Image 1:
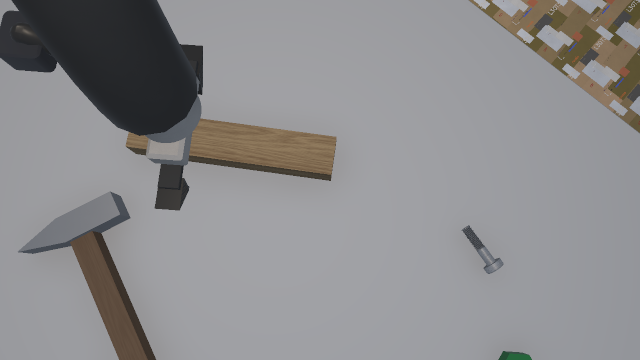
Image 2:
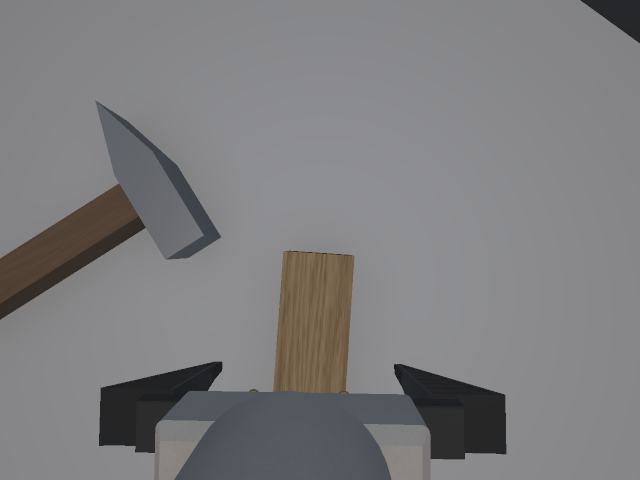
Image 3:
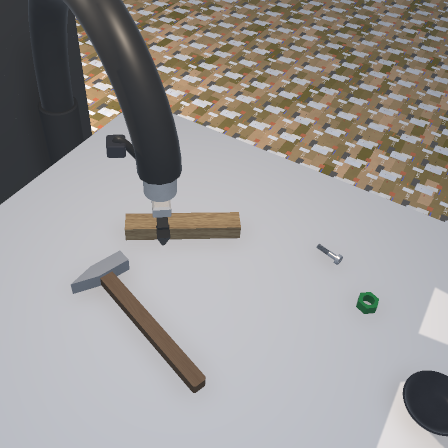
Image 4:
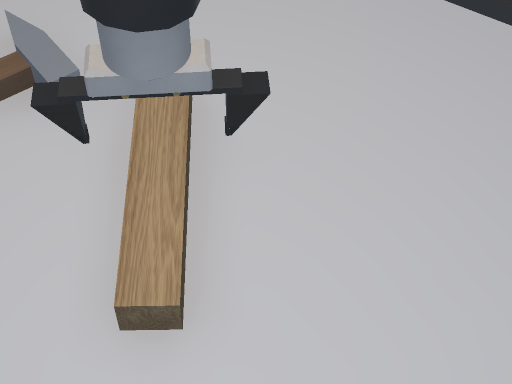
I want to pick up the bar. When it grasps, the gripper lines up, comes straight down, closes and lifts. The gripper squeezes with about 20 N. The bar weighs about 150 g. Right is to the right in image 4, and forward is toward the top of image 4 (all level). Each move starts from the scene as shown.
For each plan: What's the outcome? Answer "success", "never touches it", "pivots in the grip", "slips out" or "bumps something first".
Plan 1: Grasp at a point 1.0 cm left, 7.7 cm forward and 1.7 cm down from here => bumps something first
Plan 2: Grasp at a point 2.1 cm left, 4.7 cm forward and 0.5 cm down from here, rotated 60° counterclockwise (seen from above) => slips out
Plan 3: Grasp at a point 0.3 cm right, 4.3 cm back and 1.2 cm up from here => never touches it
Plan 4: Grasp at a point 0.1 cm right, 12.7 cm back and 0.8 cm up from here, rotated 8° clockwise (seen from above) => never touches it
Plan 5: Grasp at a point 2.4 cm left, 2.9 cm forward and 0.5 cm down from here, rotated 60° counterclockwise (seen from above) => slips out
